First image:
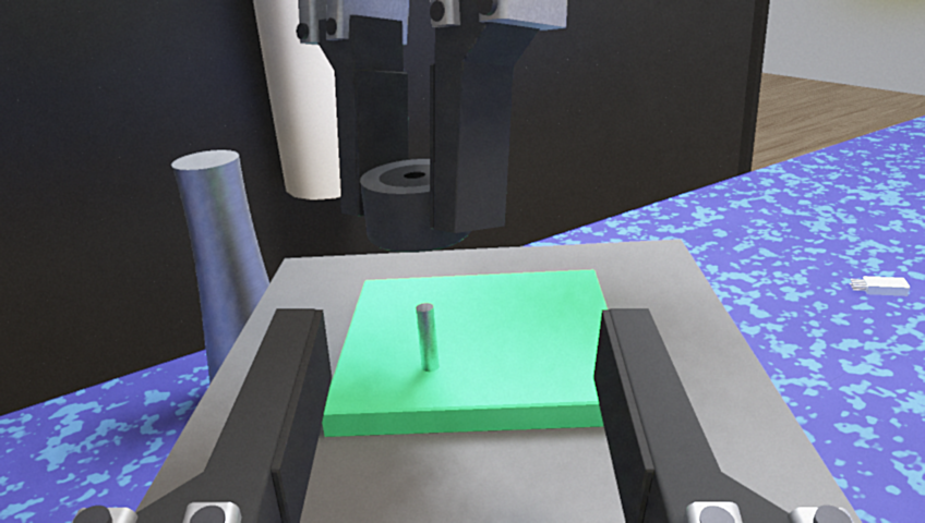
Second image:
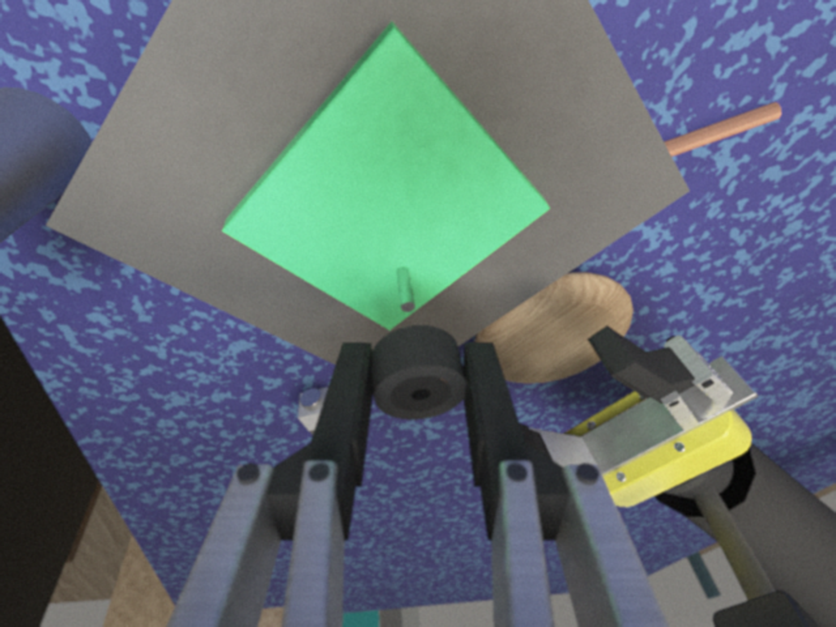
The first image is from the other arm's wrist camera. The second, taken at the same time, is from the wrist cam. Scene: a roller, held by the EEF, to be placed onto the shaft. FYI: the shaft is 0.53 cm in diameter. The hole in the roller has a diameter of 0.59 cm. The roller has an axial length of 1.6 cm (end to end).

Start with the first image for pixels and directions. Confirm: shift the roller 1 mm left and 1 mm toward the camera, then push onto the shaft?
Yes. It's already straight, so go ahead.
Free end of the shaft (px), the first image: (424, 306)
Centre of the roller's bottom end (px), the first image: (420, 232)
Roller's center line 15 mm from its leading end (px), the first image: (415, 179)
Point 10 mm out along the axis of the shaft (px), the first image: (421, 275)
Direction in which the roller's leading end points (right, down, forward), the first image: [0.07, 0.90, 0.42]
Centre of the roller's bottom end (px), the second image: (414, 353)
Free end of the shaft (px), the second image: (408, 307)
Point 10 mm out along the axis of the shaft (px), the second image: (410, 327)
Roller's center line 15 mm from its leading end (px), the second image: (420, 391)
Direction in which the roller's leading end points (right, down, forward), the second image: [-0.12, -0.71, 0.69]
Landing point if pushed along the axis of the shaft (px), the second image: (407, 304)
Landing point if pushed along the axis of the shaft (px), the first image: (427, 305)

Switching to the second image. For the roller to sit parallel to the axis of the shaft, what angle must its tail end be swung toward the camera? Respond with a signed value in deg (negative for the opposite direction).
0
